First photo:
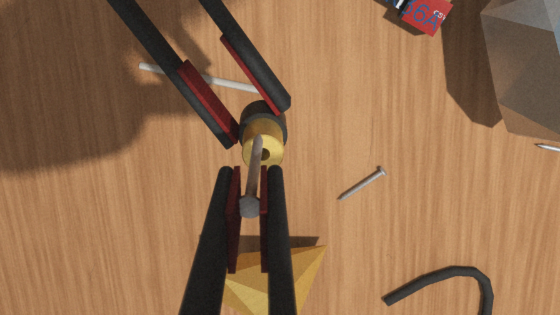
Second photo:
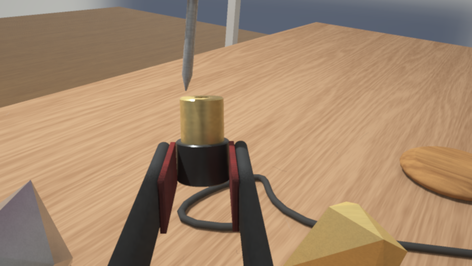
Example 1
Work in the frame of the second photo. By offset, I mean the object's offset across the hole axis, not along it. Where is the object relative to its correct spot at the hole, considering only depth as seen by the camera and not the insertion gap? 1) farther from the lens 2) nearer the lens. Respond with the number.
2
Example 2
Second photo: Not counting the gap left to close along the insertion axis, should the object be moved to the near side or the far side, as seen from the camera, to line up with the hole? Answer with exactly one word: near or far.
far
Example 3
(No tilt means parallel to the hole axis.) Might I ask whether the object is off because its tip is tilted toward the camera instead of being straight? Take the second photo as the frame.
Yes
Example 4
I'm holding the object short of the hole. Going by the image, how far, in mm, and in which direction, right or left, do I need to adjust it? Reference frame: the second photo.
4.2 mm, right
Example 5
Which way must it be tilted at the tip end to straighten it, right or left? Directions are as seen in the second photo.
right
